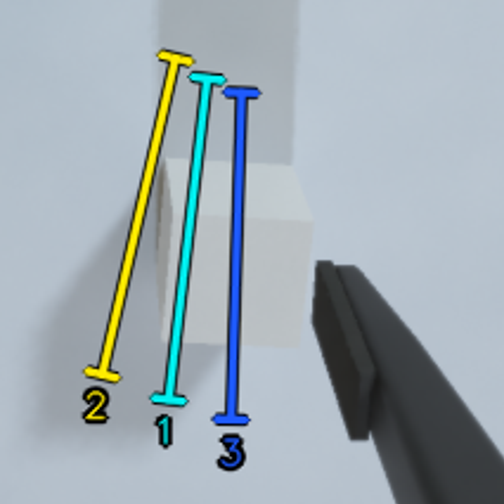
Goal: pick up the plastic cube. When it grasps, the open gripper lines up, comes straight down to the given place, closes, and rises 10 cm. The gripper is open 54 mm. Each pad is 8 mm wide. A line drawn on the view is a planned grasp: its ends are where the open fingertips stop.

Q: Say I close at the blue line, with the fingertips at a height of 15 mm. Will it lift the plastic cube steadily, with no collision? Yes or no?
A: Yes
